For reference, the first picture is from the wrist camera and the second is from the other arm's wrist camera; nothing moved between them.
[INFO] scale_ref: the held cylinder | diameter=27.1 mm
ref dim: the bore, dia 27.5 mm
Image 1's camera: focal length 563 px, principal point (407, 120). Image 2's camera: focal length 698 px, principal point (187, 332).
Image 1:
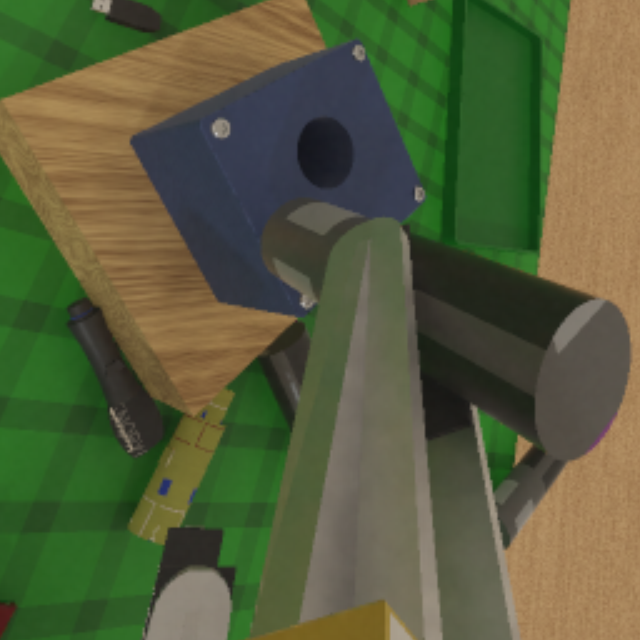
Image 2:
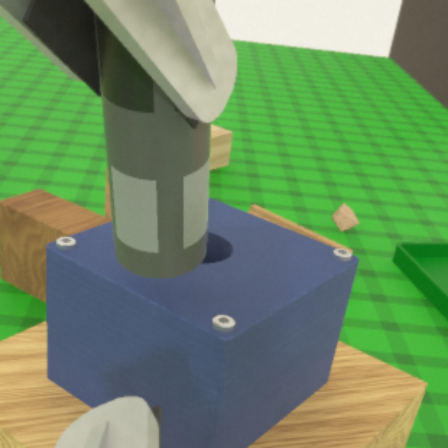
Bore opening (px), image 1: (326, 152)
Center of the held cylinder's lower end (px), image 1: (300, 239)
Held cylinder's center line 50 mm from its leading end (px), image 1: (391, 283)
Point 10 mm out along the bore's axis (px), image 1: (344, 150)
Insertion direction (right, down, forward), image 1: [-0.73, 0.12, 0.67]
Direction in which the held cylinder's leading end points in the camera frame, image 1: [-0.61, -0.05, 0.79]
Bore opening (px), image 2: (194, 245)
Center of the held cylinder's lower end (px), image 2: (160, 248)
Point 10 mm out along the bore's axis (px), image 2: (197, 219)
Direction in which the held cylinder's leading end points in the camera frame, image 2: [-0.01, 0.70, 0.72]
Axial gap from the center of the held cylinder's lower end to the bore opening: 15.3 mm
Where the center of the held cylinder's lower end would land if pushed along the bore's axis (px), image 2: (156, 293)
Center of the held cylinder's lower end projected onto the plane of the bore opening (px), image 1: (273, 238)
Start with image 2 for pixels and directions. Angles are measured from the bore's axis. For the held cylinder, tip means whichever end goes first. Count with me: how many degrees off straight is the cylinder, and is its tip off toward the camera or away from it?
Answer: 14 degrees, away from the camera.
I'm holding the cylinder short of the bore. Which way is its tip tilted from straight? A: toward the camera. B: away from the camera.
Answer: B
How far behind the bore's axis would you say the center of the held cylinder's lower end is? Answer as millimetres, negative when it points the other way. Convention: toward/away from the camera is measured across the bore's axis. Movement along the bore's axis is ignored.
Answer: -36.9
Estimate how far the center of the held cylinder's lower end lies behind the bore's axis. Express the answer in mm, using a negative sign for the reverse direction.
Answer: -36.9
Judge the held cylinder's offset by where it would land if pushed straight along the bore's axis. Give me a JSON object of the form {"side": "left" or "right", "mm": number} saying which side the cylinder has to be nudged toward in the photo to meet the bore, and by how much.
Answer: {"side": "right", "mm": 10.7}
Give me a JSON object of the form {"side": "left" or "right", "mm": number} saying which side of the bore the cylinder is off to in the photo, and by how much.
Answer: {"side": "left", "mm": 10.7}
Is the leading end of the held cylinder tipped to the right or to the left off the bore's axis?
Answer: Right
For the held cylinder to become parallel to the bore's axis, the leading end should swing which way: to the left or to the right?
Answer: Left
